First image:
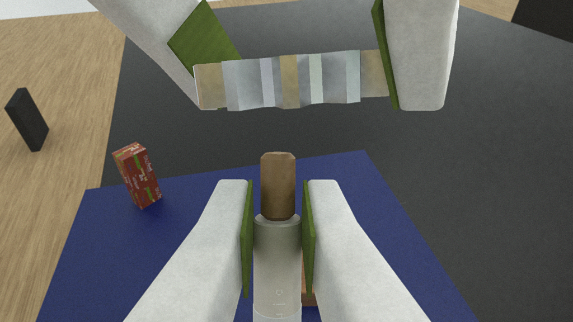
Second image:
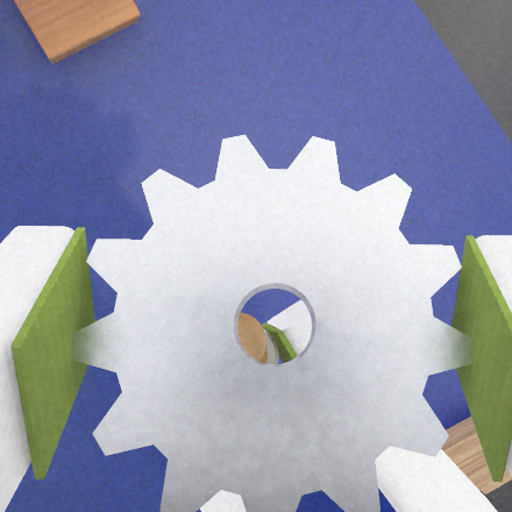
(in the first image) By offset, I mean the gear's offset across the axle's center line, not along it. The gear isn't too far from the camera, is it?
No, it isn't.
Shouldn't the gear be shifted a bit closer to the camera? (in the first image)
No
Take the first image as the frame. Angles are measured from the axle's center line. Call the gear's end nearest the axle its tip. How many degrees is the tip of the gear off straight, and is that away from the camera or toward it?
9°, away from the camera
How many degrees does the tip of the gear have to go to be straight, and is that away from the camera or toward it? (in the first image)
9°, toward the camera
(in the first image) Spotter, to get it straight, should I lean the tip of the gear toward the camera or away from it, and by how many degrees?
Toward the camera, 9°
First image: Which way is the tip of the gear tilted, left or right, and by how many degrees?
Right, 5 degrees
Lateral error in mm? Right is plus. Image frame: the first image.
5.5 mm
